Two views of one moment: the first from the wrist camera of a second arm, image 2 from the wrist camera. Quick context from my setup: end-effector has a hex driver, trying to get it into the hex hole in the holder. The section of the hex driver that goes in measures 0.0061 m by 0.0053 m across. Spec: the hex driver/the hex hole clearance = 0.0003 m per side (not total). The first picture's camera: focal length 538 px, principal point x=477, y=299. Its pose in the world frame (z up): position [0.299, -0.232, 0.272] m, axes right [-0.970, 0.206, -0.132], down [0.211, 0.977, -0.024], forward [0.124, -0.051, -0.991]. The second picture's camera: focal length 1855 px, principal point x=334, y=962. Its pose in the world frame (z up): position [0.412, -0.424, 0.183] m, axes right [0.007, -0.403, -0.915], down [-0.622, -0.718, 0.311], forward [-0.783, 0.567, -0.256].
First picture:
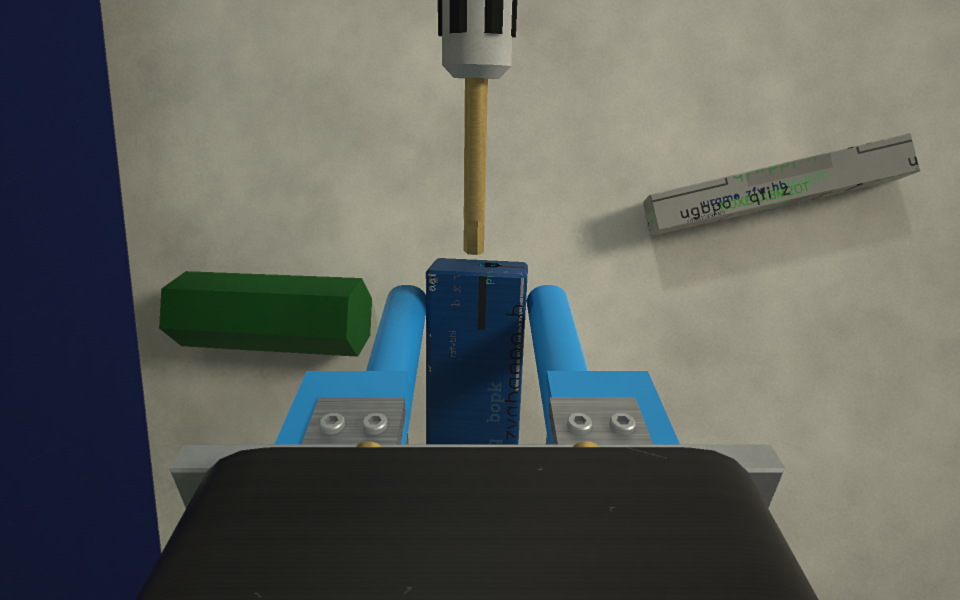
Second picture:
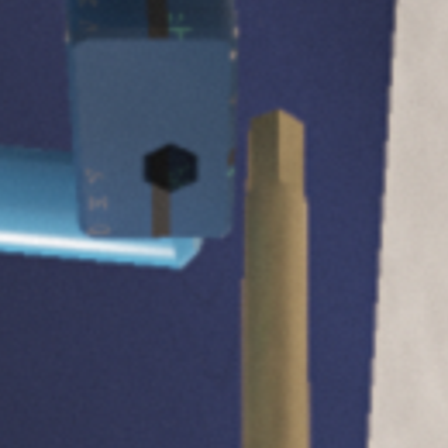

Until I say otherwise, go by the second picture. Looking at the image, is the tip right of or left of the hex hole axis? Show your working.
Tip at x=275, y=130, hex hole at x=170, y=168
Gap along the axis ≈ 1.1 mm
Pushed straight in, it lands at x=274, y=122
Its miss has a component of 107.1 px right
Scale that way ≈ 9.68 px/mm
Offset = 107.1 / 9.68 = 11.1 mm
Answer: Right
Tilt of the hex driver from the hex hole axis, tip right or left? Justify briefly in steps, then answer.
Tip at x=275, y=130
30 mm back along its center line: x=275, y=362
If it were straight, that would be at x=299, y=362
The difference has a component of 24.2 px left
At about 10.45 px/mm, that's 24.2 / 10.45 = 2.3 mm
Its back end leans asin(2.3 / 30) = 4° that way, so its tip points right
Answer: Right
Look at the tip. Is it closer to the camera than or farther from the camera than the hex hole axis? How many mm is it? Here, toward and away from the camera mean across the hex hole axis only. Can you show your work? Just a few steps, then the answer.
The second picture: tip at x=275, y=130, hex hole at x=170, y=168
The first picture: tip at x=473, y=252, hex hole at x=490, y=265
Let g be the gap along the axis, d the offset away from the second picture's camera, and s the offset to the right in the second picture
s ≈ 11.1 mm
In the second picture it looks -3.0 mm out along the axis: 0.69 g + 0.72 d - 0.03 s = -3.0
In the first picture it looks 3.5 mm out along the axis: 0.97 g + 0.22 s = 3.5
Solving: g = 1.1 mm, d = -4.7 mm
Answer: 4.7 mm closer
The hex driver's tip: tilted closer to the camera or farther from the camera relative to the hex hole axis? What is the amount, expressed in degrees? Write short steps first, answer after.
If it were straight, the hex driver would be seen about 43° from end-on
It's seen about 42° from end-on
Its back end leans 43 - 42 = 1° closer to the camera, so its tip points farther from the camera
Answer: 1 deg farther
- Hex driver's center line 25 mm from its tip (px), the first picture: x=475, y=166
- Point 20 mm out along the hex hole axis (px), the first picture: x=492, y=191
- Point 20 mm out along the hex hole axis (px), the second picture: x=182, y=317
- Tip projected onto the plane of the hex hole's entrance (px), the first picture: x=473, y=256
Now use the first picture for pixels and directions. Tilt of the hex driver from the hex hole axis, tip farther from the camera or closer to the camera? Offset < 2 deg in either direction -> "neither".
Farther
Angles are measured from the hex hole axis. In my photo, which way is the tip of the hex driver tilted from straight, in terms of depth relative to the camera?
Away from the camera
